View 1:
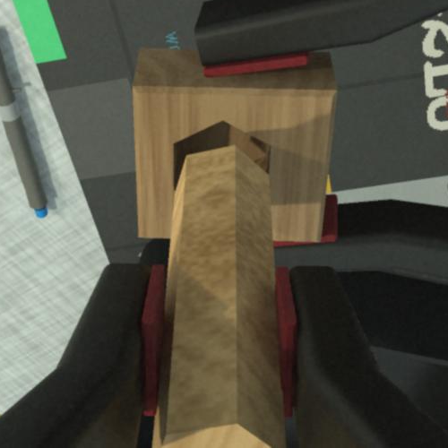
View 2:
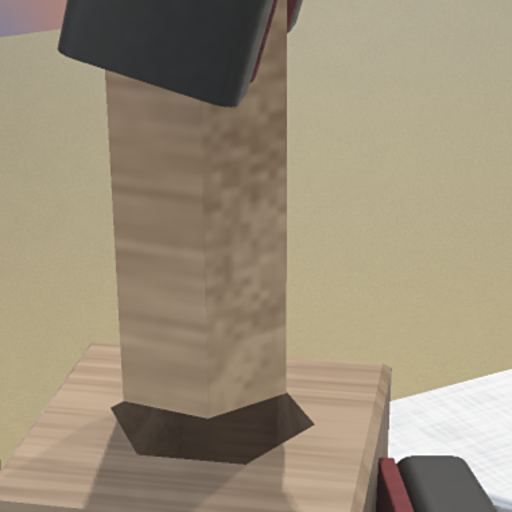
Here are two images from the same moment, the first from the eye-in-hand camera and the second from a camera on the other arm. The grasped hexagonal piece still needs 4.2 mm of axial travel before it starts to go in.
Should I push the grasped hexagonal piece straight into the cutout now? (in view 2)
Not yet. Turn the grasped hexagonal piece 14° counterclockwise, as seen from its back end. Then slide it straight in.
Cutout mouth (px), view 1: [221, 168]
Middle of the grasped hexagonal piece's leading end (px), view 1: [221, 184]
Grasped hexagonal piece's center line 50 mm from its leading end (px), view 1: [218, 395]
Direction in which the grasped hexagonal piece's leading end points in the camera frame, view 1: [0.02, -0.59, 0.81]
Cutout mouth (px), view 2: [210, 416]
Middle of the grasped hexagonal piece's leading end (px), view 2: [202, 376]
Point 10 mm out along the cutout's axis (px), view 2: [209, 321]
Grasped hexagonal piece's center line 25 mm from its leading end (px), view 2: [195, 121]
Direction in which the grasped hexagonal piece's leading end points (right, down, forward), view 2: [0.03, 0.91, 0.42]
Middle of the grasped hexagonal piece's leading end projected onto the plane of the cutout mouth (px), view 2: [203, 415]
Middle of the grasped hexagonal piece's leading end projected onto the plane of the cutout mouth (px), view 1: [221, 171]

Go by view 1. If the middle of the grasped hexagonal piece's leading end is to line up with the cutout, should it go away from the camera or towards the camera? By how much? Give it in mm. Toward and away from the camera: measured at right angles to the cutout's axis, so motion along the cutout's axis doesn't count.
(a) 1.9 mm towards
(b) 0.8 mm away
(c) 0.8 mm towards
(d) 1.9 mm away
c

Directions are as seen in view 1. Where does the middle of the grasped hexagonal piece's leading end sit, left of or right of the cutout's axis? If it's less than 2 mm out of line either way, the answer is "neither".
neither
